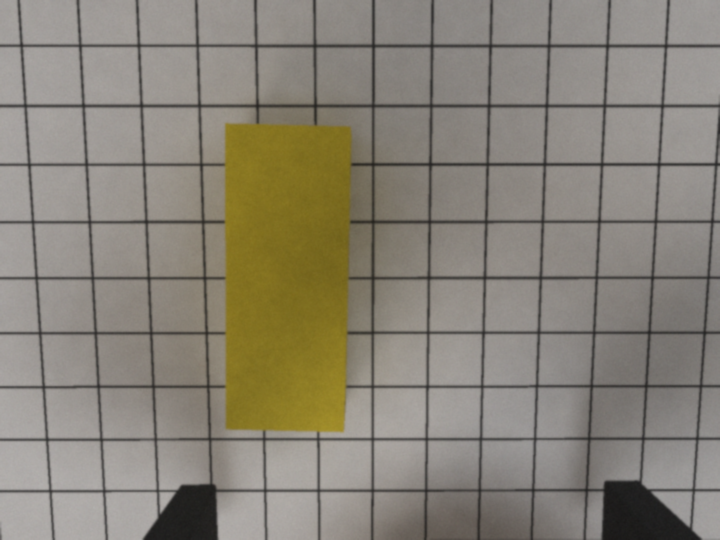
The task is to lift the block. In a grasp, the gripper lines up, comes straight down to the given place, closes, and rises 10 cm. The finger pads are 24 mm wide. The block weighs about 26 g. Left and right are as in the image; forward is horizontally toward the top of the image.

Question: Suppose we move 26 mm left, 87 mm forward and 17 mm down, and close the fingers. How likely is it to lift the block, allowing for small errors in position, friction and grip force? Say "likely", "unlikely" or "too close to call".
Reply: likely

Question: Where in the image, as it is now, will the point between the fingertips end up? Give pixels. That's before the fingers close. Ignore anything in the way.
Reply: (289, 116)

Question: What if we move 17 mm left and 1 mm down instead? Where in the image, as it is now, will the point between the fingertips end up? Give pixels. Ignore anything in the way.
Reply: (326, 534)

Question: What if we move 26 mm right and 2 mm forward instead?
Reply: (534, 525)
